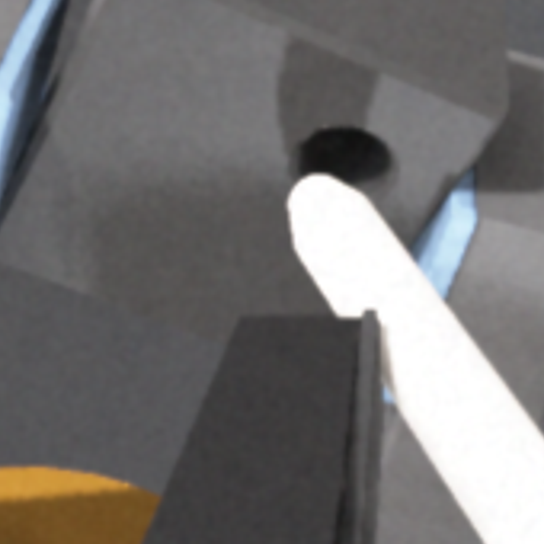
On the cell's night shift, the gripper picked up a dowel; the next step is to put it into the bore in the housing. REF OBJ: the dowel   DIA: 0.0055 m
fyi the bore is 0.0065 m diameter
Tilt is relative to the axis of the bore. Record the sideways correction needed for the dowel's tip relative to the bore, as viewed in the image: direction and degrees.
Right, 30°
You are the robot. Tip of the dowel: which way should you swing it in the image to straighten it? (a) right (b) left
a
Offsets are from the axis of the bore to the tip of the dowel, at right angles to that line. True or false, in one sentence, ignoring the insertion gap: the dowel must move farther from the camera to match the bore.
False, it must not move farther from the camera.
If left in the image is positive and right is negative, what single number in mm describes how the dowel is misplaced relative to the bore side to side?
+1.8 mm
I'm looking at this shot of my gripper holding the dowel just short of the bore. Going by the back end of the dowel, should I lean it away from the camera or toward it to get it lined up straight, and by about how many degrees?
Away from the camera, 7°
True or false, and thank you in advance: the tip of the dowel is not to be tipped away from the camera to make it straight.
True
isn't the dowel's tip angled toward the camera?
no
